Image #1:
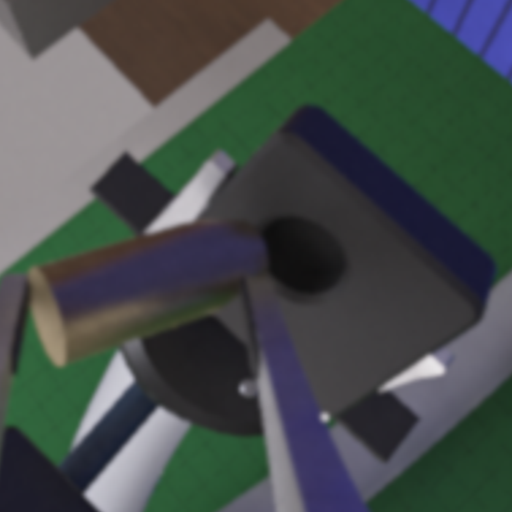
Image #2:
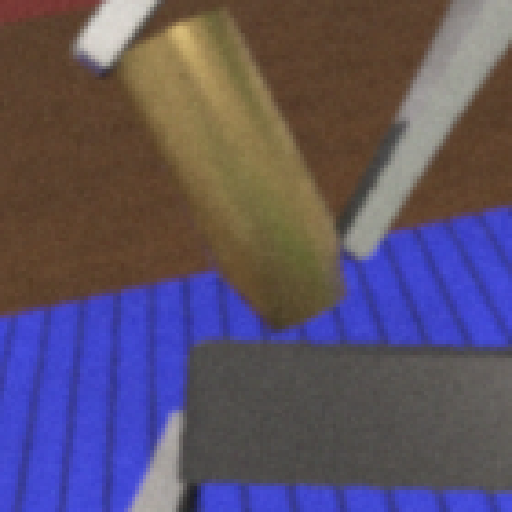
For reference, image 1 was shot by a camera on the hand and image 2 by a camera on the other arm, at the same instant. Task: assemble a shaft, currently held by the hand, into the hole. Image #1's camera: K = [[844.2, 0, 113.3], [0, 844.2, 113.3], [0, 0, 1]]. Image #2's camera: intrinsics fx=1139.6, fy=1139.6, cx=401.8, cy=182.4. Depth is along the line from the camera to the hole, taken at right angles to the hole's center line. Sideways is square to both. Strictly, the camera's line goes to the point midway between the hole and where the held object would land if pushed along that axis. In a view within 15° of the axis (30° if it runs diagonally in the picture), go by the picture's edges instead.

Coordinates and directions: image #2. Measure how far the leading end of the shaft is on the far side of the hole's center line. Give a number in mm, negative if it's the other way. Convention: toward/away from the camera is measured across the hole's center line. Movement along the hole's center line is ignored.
0
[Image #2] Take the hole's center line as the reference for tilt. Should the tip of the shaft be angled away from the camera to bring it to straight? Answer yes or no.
no
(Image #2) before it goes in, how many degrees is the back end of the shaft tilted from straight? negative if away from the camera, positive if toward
+19°
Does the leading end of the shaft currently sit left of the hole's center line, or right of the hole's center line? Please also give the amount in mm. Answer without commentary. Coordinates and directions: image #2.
8 mm left
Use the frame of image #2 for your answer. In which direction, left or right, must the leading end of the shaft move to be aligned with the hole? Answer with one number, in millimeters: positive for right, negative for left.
8
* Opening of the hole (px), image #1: (297, 259)
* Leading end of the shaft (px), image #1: (249, 249)
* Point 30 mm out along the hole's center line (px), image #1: (238, 352)
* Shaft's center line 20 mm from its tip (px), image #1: (156, 280)
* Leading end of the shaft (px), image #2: (310, 313)
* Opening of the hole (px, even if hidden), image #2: (370, 363)
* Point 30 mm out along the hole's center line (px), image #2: (377, 149)
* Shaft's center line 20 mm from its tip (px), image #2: (242, 181)
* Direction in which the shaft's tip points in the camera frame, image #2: [0.45, 0.89, 0.10]
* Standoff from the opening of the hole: 6 mm
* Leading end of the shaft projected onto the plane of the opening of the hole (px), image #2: (307, 360)
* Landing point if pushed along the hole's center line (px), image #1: (262, 233)
